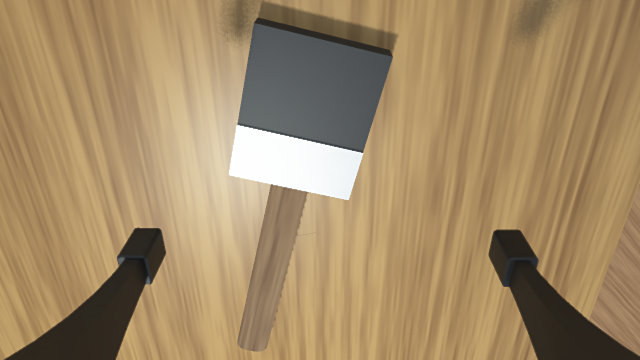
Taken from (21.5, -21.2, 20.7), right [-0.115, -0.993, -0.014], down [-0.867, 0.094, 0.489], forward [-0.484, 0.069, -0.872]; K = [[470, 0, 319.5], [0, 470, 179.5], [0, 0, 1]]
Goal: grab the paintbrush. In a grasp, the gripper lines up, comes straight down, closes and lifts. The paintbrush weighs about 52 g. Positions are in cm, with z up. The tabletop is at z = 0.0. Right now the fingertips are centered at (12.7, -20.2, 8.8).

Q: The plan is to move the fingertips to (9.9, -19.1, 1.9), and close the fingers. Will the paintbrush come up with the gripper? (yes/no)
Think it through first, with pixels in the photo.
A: Open fingertips: (201, 204) and (417, 205)
Their height above the table: 1.9 cm
Way in: clear.
Between the pads: nothing. They close 0.6 cm short of it.
Answer: no

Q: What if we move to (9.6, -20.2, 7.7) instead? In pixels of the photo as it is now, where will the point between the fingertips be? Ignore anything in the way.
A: (335, 290)

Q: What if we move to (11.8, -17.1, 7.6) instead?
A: (240, 251)

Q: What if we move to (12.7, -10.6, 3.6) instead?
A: (100, 187)

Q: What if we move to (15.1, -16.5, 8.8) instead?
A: (193, 188)

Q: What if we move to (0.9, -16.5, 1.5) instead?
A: (285, 335)

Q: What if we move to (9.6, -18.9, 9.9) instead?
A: (297, 342)

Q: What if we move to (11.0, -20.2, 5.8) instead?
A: (331, 230)
